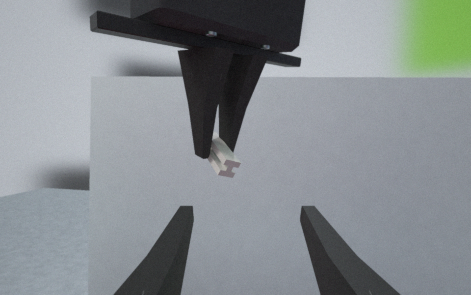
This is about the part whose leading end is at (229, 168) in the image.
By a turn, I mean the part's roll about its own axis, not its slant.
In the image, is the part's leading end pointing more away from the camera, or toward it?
toward
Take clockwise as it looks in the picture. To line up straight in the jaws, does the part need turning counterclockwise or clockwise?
counterclockwise
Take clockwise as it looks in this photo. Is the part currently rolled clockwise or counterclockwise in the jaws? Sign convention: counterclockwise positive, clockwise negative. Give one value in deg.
-14.0
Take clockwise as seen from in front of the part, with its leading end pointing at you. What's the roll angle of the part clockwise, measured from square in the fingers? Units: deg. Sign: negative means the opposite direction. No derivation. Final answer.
14.0
